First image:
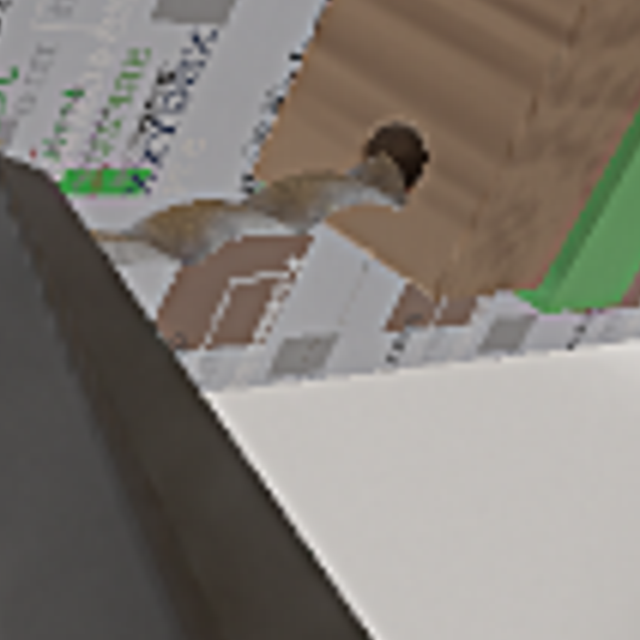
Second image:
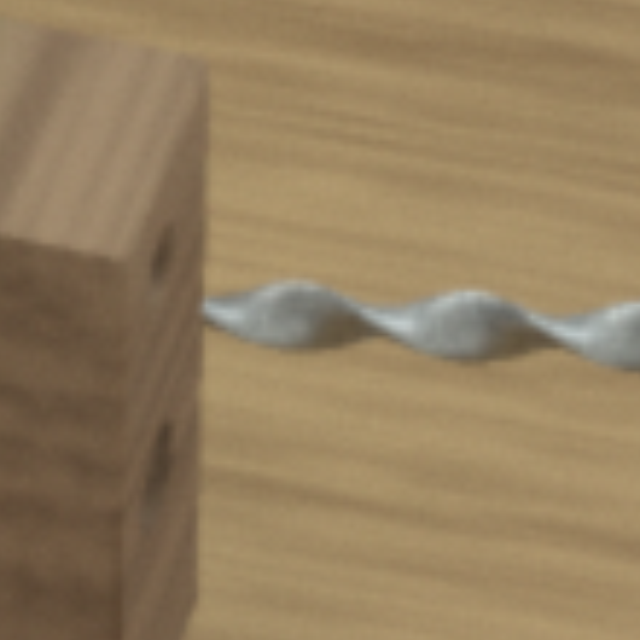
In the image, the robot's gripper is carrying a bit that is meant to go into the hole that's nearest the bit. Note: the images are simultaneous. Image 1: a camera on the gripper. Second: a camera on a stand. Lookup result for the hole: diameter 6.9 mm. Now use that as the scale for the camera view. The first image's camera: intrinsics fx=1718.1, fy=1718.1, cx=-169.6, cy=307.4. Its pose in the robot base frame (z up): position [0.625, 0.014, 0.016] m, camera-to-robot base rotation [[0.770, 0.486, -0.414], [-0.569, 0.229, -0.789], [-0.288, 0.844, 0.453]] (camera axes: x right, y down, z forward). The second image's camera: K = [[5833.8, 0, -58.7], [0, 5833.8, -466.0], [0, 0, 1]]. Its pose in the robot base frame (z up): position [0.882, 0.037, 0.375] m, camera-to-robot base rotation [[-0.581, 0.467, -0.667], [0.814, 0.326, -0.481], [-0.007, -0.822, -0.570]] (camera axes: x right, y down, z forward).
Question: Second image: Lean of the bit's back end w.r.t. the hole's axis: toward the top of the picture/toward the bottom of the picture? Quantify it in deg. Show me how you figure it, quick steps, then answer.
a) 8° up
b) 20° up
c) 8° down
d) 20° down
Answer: Leading end at (211, 311)
30 mm back along its center line: (585, 334)
If it were straight, that would be at (586, 388)
The difference has a component of 53.4 px toward the top of the picture
At about 13.06 px/mm, that's 53.4 / 13.06 = 4.1 mm
Its back end leans asin(4.1 / 30) = 8° that way, so its leading end points toward the bottom of the picture
=> a
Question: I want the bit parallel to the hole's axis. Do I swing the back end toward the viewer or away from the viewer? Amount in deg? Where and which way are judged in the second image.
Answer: Away, 7°
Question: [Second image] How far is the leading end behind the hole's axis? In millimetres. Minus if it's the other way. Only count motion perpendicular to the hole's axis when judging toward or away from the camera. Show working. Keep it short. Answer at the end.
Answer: The second image: leading end at (211, 311), hole at (161, 268)
The first image: leading end at (391, 180), hole at (393, 157)
Let g be the gap along the axis, d the offset away from the second image's camera, and s the offset downward in the second image
s ≈ 2.5 mm
In the second image it looks 4.6 mm out along the axis: 0.98 g + 0.19 d = 4.6
In the first image it looks 2.2 mm across the axis (down is positive): -0.95 d - 0.3 s = 2.2
Solving: g = 5.3 mm, d = -3.1 mm
=> -3.1
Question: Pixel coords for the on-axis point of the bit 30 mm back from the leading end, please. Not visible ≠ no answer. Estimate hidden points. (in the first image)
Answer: (161, 241)
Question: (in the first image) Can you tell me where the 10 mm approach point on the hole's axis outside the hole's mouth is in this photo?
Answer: (331, 158)
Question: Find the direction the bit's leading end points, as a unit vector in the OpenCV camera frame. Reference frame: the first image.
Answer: [0.82, -0.21, 0.53]
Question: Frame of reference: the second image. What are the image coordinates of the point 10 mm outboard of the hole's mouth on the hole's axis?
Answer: (283, 293)
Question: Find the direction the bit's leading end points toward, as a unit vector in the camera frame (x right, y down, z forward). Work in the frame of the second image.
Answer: [-0.94, -0.01, 0.34]
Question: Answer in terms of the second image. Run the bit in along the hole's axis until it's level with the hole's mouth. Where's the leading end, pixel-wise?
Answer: (147, 298)
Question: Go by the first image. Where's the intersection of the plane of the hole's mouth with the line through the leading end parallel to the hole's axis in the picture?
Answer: (423, 179)
